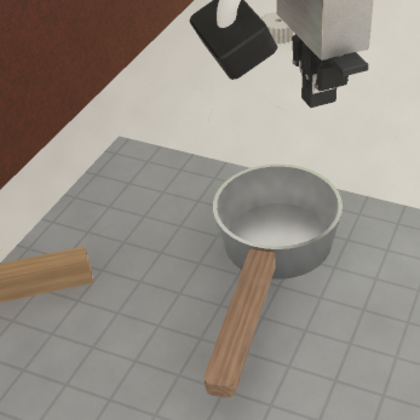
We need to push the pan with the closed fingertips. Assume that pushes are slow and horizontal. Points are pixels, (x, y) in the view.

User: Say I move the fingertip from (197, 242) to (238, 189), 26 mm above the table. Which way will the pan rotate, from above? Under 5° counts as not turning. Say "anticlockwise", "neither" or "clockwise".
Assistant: clockwise

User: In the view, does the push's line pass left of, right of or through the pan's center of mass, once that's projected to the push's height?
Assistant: Left of it

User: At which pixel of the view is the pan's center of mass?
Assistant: (274, 235)

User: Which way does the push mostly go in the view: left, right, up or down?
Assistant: up
